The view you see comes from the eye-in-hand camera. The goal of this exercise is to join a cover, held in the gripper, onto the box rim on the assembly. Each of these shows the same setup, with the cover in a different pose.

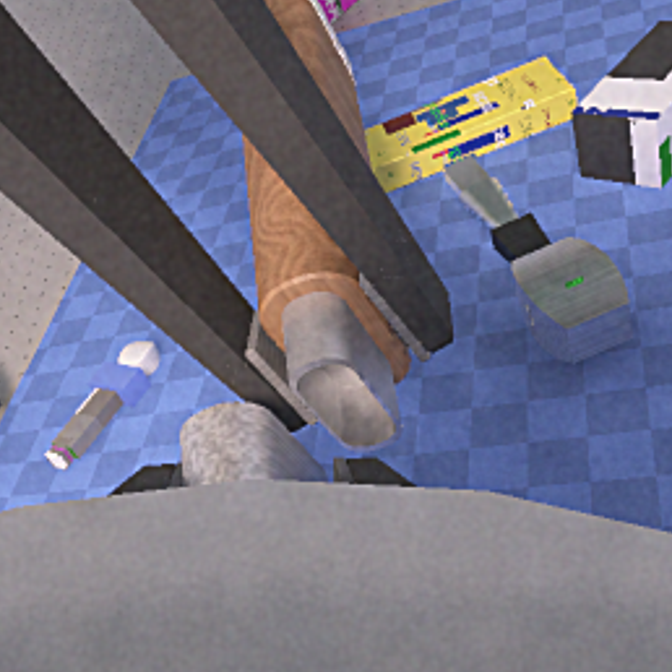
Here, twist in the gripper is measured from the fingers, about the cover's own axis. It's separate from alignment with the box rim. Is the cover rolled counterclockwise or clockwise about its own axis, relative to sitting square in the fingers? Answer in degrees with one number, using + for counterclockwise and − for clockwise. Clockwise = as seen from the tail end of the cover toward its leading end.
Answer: 27.3
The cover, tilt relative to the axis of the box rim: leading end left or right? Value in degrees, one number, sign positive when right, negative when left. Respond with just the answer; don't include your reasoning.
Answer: -2.8
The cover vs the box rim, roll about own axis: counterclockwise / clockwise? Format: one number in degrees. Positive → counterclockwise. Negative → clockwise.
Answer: -0.5
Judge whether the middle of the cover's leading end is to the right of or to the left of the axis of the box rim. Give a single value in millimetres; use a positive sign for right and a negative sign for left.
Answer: -15.3
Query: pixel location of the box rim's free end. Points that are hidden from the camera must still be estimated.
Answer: [348, 408]

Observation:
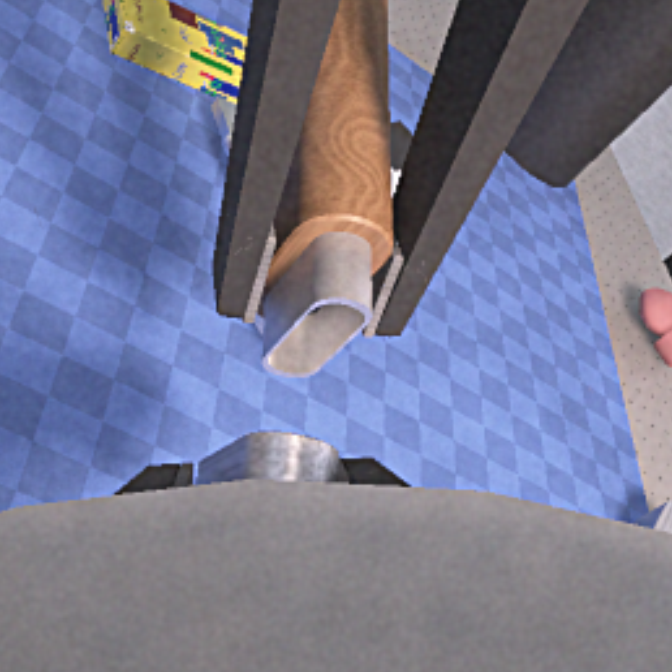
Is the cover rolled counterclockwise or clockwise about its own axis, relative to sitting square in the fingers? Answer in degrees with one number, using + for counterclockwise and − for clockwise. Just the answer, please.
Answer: -24.2
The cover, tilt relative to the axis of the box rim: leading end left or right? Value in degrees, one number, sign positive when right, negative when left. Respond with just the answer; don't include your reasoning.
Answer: 5.3
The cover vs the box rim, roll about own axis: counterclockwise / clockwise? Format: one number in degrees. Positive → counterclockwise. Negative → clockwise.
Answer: -0.2
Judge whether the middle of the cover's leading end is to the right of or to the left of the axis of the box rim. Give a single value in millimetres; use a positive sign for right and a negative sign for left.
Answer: -7.4
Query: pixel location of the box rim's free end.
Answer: [314, 341]

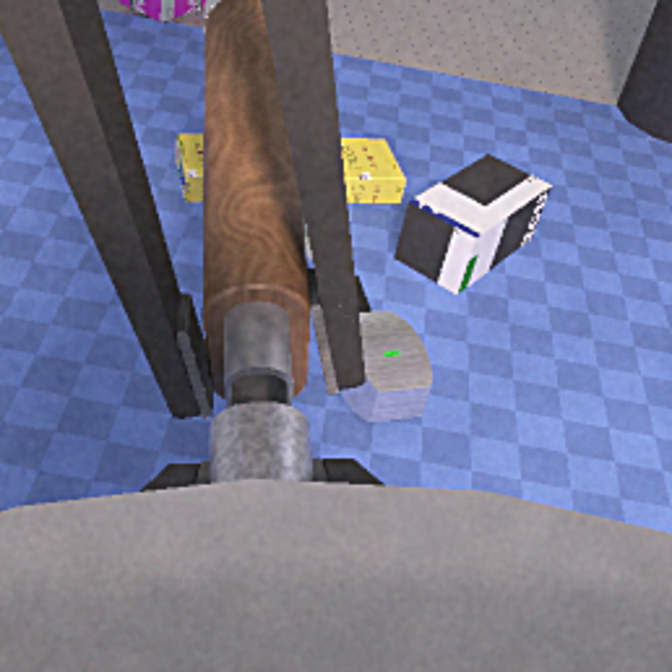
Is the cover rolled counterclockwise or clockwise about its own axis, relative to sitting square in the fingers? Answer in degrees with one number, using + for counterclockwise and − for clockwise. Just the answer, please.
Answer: 0.0
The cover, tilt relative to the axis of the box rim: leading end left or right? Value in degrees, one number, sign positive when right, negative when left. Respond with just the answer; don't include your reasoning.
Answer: 0.0
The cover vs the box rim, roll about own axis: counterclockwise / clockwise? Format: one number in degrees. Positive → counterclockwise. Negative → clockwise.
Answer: 0.0
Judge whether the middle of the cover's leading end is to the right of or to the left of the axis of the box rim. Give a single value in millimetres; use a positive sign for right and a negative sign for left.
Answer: 0.0
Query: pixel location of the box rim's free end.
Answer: [259, 416]

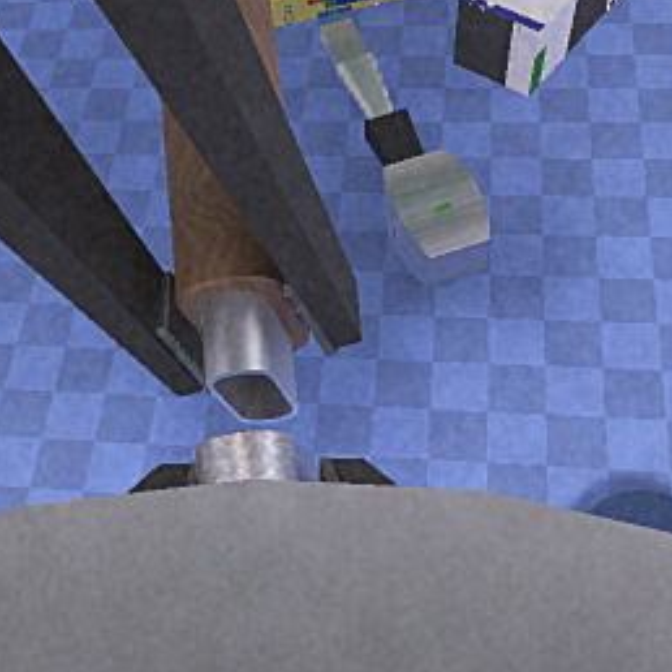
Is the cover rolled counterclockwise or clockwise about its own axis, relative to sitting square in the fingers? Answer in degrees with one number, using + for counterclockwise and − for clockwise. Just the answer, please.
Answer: 13.5
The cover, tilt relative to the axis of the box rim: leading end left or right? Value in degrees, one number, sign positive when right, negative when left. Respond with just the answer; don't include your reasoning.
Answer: -0.4
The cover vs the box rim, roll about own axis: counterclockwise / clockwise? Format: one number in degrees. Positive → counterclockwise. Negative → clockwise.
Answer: 0.0
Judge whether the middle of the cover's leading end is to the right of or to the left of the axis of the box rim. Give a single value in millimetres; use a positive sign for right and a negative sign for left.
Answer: -0.2
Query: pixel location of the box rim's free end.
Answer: [255, 398]
